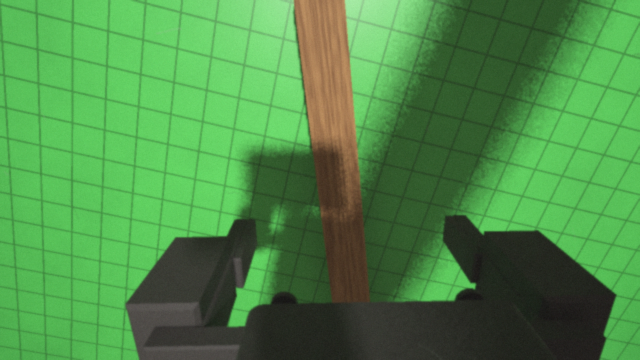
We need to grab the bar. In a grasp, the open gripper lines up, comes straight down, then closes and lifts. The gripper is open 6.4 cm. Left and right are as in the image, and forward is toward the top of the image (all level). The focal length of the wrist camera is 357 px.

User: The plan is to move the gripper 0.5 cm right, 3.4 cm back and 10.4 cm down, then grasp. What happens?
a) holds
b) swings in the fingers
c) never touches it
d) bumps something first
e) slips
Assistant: a

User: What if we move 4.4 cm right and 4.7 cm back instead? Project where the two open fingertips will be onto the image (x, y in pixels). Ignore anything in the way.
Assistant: [376, 339] and [540, 335]

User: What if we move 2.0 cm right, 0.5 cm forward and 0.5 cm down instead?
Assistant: [314, 211] and [496, 208]

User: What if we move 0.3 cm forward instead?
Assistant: [256, 223] and [444, 219]

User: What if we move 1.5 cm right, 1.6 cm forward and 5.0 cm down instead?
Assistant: [305, 147] and [444, 144]

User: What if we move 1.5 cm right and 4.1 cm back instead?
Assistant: [302, 327] and [469, 324]

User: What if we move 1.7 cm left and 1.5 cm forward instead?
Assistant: [201, 191] and [396, 187]

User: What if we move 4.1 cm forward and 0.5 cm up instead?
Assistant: [244, 112] and [466, 108]
